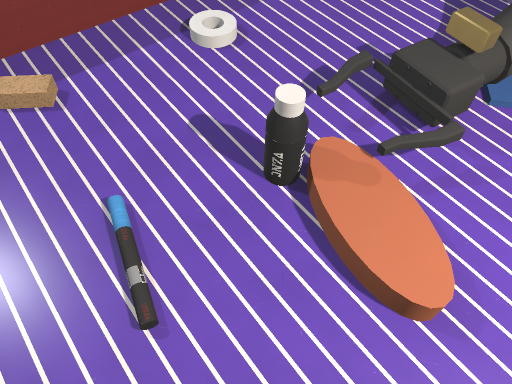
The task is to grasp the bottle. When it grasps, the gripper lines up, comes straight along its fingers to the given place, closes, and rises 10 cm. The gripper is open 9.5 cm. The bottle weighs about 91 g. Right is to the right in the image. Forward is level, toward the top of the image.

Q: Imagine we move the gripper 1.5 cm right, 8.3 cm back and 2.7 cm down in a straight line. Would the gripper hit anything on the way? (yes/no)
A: yes
